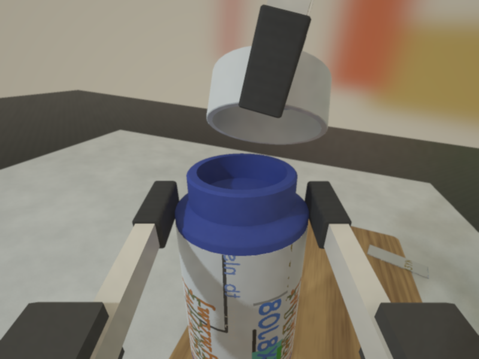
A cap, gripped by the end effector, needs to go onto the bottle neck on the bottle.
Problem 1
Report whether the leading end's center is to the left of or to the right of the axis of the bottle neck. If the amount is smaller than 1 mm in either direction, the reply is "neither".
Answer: Right

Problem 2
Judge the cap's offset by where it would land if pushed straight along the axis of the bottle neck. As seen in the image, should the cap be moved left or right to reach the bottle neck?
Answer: Left

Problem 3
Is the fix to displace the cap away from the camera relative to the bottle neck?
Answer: No

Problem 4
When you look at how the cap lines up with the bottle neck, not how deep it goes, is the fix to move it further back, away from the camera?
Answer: No

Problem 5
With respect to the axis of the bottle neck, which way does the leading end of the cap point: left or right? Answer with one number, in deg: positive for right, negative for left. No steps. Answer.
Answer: -5

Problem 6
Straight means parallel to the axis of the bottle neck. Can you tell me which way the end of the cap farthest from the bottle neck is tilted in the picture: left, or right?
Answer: Right

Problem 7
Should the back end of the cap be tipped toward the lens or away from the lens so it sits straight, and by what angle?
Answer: Toward the lens, 32°

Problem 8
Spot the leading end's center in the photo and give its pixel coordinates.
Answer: x=265, y=127

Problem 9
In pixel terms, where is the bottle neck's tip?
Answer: x=242, y=169

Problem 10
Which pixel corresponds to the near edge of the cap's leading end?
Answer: x=273, y=103

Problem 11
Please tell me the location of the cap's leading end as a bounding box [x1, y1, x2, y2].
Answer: [206, 102, 327, 144]

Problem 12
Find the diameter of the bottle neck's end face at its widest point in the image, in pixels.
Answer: 107

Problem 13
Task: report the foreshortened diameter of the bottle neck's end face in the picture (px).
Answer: 40

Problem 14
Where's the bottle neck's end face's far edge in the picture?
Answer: x=244, y=153

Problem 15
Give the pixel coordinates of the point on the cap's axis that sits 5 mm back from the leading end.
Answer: x=266, y=116

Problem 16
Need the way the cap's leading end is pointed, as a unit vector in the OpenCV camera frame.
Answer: [-0.11, 0.99, -0.12]

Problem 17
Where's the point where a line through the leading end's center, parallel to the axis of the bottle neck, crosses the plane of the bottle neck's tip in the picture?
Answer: x=264, y=160

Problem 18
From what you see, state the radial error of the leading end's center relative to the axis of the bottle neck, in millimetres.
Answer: 15
